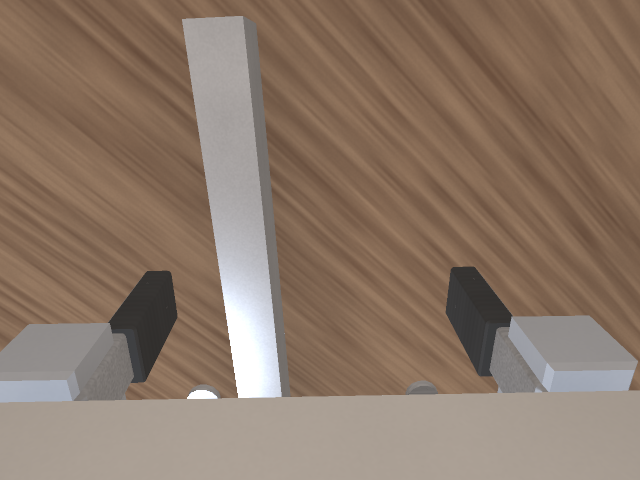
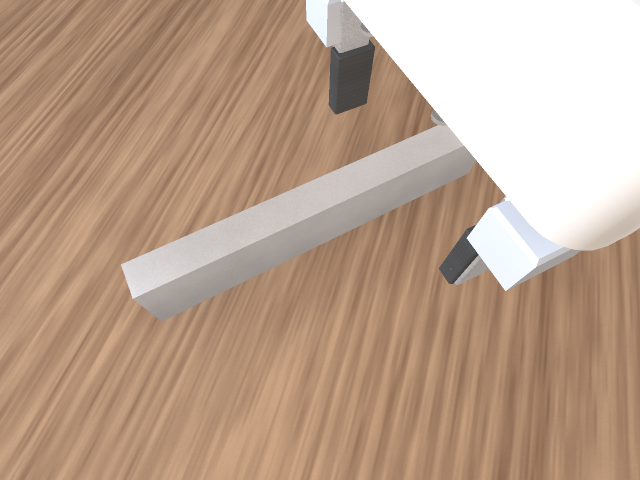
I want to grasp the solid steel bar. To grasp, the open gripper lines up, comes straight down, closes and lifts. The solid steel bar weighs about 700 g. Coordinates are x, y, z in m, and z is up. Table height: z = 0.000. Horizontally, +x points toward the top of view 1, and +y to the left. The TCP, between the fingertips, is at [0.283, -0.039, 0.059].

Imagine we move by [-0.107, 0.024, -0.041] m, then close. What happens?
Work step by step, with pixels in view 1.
Open fingertips: [175, 461] and [340, 458]
Their height above the table: 0.017 m
Way in: clear.
The fingers overlap it by 0.014 m from their tips.
Width at the pads: 0.015 m
Once gripped, the pads press on it head-on.
Weight: about 700 g
Center of mass: [253, 282], 0.086 m horizontally from the middle of where it's gripped
That's more twist than the pads can resist.
Answer: It swings in the fingers, since they grip too far from its center of mass.

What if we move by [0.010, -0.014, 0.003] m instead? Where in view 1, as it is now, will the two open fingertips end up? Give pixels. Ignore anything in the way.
[224, 263] and [510, 259]

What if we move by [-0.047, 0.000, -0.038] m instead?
[217, 353] and [406, 350]

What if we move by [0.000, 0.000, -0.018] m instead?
[191, 265] and [431, 262]

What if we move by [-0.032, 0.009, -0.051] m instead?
[197, 301] and [381, 299]

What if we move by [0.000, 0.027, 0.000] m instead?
[72, 295] and [347, 291]
